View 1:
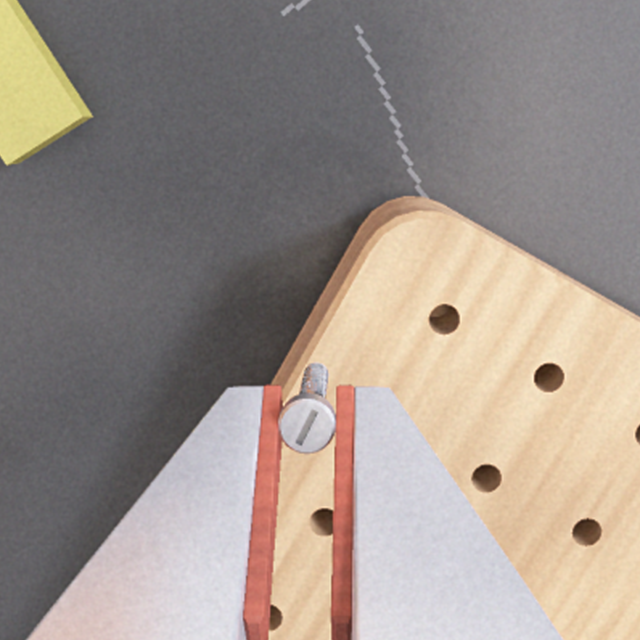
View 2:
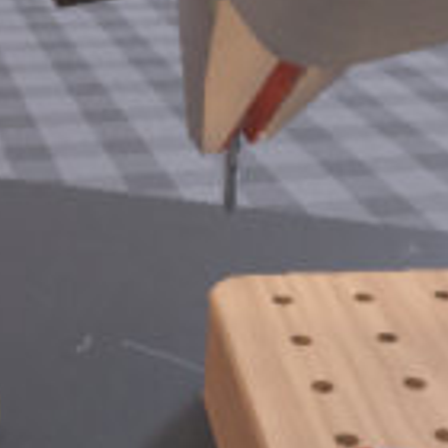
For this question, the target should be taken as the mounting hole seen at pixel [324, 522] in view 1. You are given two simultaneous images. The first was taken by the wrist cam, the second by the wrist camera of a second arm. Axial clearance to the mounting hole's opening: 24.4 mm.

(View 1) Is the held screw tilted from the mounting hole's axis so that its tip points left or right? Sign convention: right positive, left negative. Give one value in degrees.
1.6
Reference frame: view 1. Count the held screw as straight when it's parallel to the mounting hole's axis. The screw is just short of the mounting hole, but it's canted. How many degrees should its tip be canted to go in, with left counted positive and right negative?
+1.6°
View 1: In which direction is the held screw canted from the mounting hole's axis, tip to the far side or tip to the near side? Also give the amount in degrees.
far side, 0.1°
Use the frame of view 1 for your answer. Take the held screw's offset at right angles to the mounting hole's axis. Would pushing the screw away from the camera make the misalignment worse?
No
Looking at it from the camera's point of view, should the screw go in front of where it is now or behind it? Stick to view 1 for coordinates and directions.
behind
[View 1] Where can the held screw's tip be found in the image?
[316, 373]
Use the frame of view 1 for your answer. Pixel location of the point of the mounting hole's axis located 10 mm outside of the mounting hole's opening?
[323, 550]
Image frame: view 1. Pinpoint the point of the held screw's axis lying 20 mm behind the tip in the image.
[307, 424]
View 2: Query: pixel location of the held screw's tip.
[229, 212]
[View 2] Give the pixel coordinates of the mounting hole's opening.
[322, 386]
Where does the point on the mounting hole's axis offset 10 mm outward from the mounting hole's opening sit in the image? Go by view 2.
[328, 339]
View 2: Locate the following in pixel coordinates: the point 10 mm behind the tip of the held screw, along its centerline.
[231, 163]
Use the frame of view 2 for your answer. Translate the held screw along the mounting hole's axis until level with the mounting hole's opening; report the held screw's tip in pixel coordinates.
[221, 324]
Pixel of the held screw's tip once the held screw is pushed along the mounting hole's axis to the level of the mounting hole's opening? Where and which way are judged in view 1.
[319, 330]
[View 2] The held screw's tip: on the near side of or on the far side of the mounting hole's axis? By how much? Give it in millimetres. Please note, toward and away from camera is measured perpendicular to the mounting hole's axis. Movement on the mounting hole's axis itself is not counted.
far side, 20.7 mm
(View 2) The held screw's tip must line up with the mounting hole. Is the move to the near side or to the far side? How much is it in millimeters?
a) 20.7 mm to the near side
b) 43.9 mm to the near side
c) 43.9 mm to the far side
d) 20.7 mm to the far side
a
